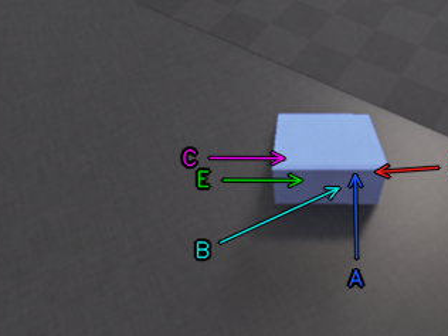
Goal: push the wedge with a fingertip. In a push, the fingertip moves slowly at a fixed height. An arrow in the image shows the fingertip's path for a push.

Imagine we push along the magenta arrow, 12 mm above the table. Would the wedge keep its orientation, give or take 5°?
Yes

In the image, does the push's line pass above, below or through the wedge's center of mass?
Through it

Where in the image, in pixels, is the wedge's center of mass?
[326, 157]

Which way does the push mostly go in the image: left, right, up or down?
right
